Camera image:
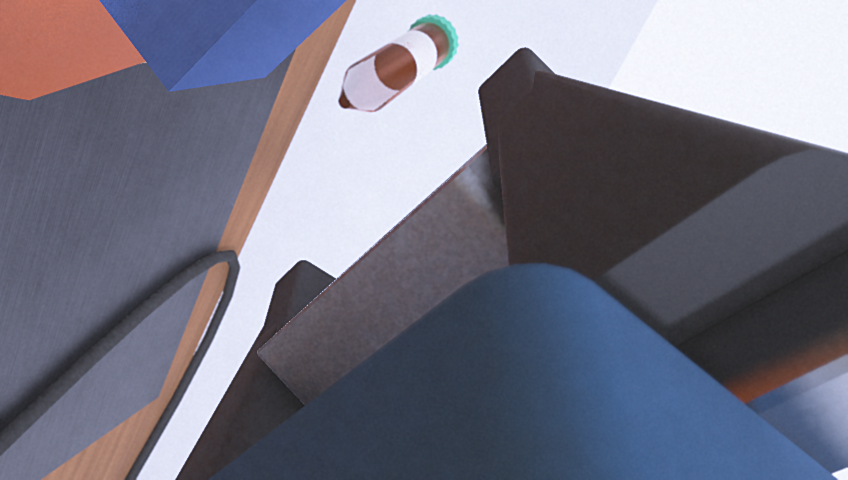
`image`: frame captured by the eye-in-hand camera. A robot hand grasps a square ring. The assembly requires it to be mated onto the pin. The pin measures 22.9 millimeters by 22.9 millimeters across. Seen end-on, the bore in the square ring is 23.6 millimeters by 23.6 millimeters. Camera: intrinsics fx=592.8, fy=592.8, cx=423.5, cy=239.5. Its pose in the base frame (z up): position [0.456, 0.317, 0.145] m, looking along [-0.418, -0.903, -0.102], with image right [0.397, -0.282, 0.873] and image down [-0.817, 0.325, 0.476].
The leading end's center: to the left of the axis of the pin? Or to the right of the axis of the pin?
left

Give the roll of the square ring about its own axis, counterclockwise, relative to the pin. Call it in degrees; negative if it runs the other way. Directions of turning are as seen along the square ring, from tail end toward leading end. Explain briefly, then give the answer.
Across its leading end, its midline runs from [320, 292] to [501, 131]
Matched to the pin, that would run from [318, 295] to [502, 130]
So it's rolled about 2° counterclockwise
So: +2

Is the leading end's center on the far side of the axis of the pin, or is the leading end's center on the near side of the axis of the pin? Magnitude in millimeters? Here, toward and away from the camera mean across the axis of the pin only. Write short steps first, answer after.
Leading end at [401, 220], pin at [275, 31]
Gap along the axis ≈ 30.1 mm
Pushed straight on, it lands at [261, 29]
Its miss has a component of 10.7 px to the near side
Scale that way ≈ 2.54 px/mm
Offset = 10.7 / 2.54 = 4.2 mm
So: near side, 4.2 mm

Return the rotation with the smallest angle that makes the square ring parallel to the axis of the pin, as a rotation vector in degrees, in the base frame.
[0, -7, 0]

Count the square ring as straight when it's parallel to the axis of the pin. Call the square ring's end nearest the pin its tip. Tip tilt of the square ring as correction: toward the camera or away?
As correction, the tip should be tilted 3° toward the camera.

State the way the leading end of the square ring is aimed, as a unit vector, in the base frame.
[0.36, 0.00, -0.93]

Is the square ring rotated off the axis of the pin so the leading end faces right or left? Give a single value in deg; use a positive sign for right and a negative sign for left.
-6

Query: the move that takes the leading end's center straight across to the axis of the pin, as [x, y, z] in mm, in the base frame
[-0.5, -4.4, -0.3]
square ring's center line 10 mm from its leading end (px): [451, 276]
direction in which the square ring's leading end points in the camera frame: [-0.67, -0.74, -0.05]
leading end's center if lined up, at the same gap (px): [408, 213]
